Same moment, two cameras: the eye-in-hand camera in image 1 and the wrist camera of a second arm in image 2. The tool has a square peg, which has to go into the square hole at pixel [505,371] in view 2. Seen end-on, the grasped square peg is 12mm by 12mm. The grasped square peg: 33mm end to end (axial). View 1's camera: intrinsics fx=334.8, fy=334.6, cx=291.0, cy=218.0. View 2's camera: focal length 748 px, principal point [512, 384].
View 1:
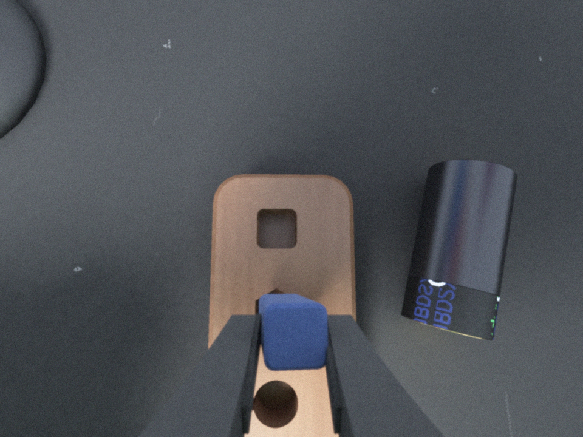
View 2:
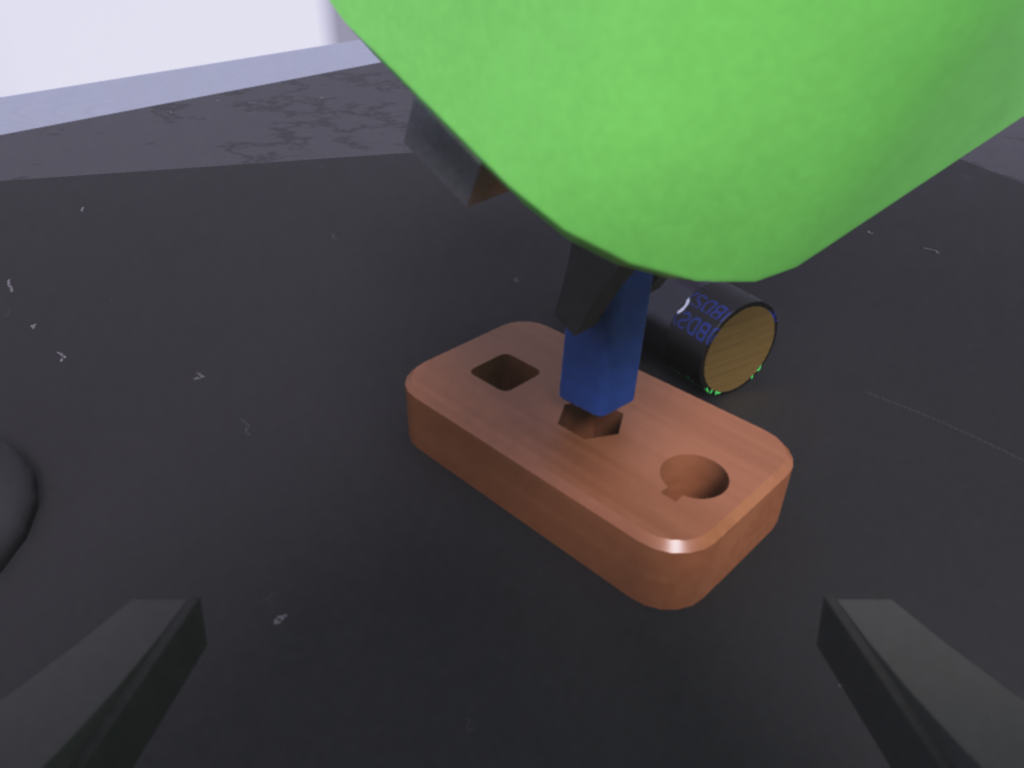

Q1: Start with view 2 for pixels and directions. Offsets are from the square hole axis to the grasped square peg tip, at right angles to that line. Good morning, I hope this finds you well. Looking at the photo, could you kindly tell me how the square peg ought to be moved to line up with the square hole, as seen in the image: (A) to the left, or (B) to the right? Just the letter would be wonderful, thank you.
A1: A

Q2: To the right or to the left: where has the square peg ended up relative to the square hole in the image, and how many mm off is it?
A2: To the right, 19.7 mm

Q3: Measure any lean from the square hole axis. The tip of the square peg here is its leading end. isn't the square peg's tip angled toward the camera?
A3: yes

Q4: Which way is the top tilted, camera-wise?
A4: Away from the camera.

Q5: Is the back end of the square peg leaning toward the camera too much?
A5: No

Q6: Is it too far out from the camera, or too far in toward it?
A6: Too far in toward the camera, 15.7 mm.

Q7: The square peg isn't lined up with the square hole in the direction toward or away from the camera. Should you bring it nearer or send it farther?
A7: Farther

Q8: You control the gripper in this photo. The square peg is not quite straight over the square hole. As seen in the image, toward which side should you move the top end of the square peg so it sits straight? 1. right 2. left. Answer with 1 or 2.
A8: 2

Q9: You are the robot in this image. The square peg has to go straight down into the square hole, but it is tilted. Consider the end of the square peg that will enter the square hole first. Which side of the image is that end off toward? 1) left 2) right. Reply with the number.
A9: 1
